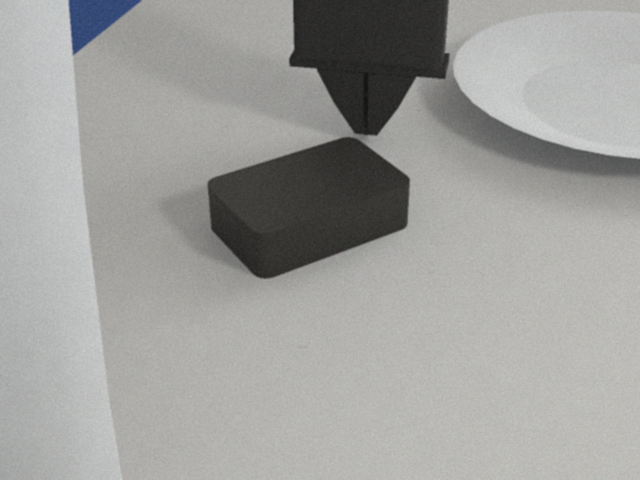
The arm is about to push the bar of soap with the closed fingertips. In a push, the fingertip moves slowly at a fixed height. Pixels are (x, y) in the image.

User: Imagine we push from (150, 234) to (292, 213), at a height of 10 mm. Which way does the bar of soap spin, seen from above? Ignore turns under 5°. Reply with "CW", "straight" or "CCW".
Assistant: straight
